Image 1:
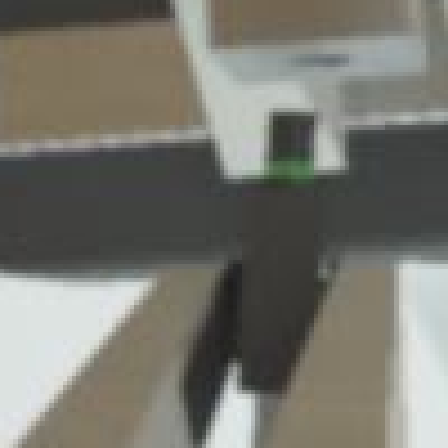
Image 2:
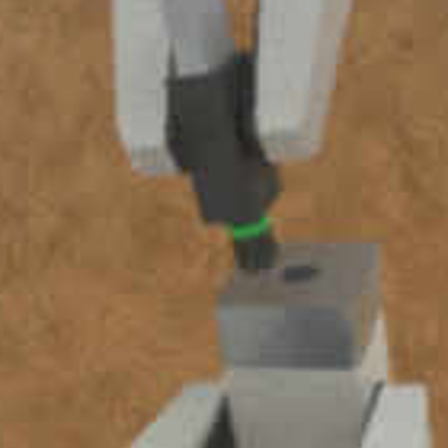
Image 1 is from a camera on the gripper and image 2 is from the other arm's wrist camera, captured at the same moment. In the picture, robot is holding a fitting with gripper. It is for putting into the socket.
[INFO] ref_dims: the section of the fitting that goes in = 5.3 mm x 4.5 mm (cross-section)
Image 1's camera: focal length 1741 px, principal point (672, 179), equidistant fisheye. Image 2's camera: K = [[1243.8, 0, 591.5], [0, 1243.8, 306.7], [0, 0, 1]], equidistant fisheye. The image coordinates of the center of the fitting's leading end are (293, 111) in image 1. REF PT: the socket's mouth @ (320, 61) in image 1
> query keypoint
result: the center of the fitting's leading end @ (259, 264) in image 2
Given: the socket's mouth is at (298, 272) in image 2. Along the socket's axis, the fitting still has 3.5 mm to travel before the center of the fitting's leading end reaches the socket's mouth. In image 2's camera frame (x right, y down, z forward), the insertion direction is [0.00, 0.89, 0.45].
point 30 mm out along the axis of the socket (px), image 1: (342, 400)
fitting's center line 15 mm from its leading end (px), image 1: (282, 275)
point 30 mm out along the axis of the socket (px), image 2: (275, 38)
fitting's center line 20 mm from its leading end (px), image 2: (218, 110)
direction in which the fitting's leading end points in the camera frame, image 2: [0.13, 0.87, 0.48]
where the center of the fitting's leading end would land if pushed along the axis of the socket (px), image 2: (262, 290)
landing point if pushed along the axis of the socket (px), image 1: (291, 74)

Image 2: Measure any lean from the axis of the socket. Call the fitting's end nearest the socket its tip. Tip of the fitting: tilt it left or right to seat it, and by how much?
Left by 8°

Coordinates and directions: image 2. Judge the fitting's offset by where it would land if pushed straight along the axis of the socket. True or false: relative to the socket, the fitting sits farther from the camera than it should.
False

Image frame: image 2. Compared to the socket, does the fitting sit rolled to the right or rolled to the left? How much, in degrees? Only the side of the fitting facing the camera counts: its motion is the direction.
Can't tell exactly from this view: probably between 23 deg left and 12 deg right. A closer look or another angle would help.

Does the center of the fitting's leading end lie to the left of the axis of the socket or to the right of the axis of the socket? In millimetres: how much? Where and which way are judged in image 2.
left, 4.7 mm

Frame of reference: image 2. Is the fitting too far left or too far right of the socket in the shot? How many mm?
Left, 4.7 mm

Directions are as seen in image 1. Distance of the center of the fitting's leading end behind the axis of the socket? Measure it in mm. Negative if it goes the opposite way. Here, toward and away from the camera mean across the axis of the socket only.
5.6

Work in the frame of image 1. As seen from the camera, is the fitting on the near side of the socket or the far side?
far
